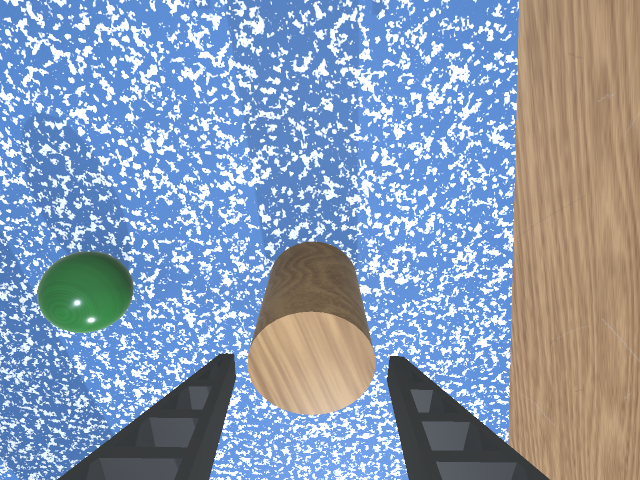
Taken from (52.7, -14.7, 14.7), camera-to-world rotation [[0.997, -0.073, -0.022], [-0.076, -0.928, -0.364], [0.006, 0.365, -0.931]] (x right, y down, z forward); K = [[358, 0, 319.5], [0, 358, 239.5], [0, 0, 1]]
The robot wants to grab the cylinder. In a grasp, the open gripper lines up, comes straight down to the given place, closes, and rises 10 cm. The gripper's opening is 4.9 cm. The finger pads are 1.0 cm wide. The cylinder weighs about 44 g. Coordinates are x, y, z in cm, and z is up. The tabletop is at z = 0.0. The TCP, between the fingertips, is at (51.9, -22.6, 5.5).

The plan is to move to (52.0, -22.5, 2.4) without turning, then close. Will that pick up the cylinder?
Yes.

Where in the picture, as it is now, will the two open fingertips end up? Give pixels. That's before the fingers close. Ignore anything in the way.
(251, 309) and (374, 312)

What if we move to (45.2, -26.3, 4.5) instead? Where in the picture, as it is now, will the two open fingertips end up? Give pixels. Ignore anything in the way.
(85, 434) and (212, 435)

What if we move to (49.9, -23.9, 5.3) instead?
(184, 395) and (328, 397)

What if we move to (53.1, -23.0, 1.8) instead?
(283, 311) and (400, 313)
